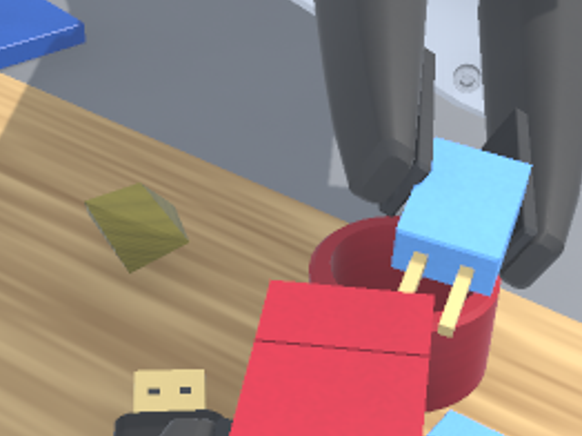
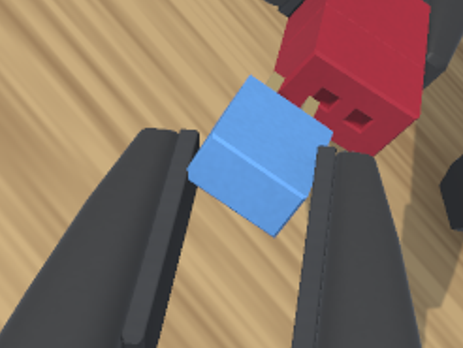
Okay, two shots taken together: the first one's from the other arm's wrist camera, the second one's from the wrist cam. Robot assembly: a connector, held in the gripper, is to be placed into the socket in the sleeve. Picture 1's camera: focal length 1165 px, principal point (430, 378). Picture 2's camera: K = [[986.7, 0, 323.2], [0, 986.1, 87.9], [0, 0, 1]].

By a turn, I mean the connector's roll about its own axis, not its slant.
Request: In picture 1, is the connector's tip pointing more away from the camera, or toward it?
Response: Toward

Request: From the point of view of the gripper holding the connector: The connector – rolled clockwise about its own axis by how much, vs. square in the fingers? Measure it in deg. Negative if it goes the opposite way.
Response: 28

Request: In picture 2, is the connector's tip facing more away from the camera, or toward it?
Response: Away
